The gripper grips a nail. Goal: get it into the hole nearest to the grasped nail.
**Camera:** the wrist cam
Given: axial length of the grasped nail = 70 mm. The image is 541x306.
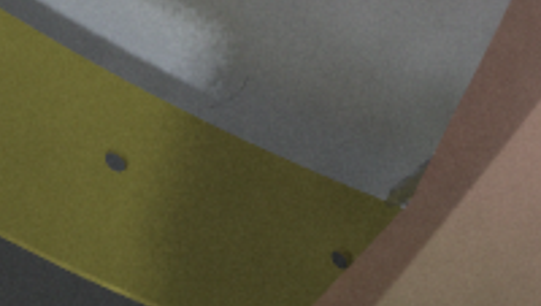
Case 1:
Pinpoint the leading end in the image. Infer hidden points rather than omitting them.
(385, 206)
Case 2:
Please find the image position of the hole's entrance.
(342, 258)
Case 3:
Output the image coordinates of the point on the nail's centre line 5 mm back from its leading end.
(403, 191)
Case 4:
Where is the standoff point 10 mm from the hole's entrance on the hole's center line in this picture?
(378, 237)
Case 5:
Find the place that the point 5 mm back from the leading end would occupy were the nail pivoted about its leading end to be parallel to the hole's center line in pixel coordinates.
(403, 194)
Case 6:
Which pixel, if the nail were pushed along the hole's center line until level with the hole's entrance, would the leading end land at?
(376, 211)
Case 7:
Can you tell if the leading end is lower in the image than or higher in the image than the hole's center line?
Higher
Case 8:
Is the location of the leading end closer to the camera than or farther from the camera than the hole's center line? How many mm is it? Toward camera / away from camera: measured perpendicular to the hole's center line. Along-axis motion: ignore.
Farther, 8.1 mm
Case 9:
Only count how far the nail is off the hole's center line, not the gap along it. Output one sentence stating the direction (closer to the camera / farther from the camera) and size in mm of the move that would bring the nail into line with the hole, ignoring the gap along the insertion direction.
Move it 8.1 mm closer to the camera.
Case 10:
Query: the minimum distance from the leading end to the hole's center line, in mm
8.6 mm
